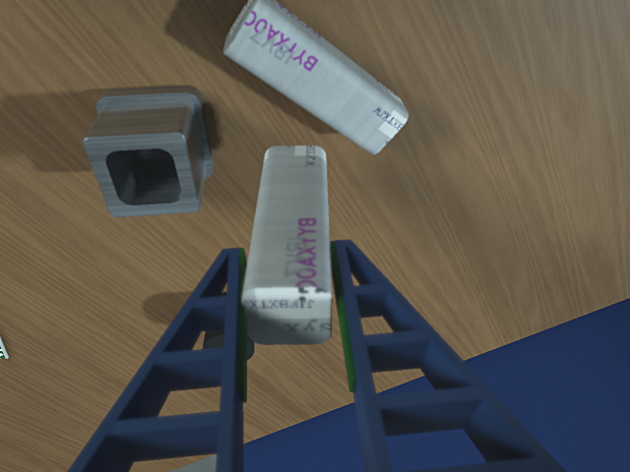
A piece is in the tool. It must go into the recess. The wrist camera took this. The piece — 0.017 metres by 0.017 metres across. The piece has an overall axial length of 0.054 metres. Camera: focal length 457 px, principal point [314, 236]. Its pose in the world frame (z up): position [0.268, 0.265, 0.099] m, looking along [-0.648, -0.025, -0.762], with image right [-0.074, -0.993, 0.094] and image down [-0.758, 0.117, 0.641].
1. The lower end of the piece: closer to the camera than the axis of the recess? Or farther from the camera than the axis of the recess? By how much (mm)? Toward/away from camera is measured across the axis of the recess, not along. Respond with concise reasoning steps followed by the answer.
Tip at [296, 171], recess at [145, 178]
Gap along the axis ≈ 0.9 mm
Pushed straight in, it lands at [296, 170]
Its miss has a component of 28.6 px closer to the camera
Scale that way ≈ 2.99 px/mm
Offset = 28.6 / 2.99 = 9.6 mm
Answer: 9.6 mm closer

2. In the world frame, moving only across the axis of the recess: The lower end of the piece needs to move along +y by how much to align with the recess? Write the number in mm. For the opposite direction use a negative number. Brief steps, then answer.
Move right ≈ -41.3 mm, along [-0.29, -0.96, 0.00]
Move farther from the camera ≈ 9.6 mm, along [-0.96, 0.29, 0.00]
y: -41.3 × -0.96 + 9.6 × 0.29 = 42.4 mm
Answer: 42.4

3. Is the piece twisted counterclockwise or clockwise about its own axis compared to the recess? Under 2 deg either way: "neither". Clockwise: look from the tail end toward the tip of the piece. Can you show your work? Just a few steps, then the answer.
Across its tip, its midline runs from [266, 172] to [326, 171]
Matched to the recess, that would run from [266, 172] to [326, 171]
So it's rolled about 0°
Answer: neither

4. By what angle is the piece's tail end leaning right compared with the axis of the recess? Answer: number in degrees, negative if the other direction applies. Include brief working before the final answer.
Tip at [296, 171]
50 mm back along its center line: [289, 304]
If it were straight, that would be at [311, 304]
The difference has a component of 21.9 px left
At about 4.86 px/mm, that's 21.9 / 4.86 = 4.5 mm
Its tail end leans asin(4.5 / 50) = 5° that way, so its tip points right
Answer: -5

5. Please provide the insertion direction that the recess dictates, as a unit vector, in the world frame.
[0.00, 0.00, -1.00]

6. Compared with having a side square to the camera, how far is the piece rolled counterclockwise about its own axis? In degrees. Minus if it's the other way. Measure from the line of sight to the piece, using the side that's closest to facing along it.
5

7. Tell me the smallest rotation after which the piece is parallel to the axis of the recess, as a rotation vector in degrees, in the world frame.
[5, -1, 0]

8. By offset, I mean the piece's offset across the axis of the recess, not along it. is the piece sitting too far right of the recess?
yes
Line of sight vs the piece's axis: 32 deg
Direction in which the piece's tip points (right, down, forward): [0.00, -0.64, 0.77]
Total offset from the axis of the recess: 42.4 mm
